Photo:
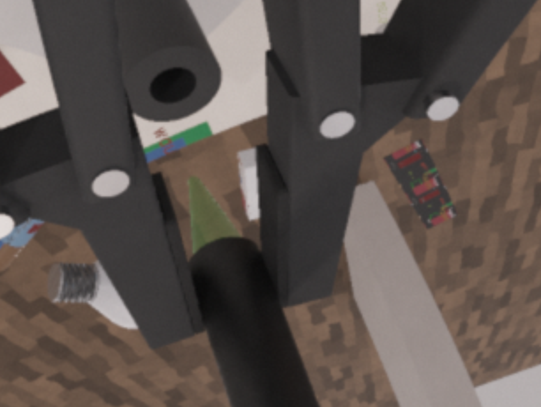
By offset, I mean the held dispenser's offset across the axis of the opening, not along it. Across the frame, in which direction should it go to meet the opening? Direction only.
right
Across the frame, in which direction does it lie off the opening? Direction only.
left
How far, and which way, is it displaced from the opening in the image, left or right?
3 mm left
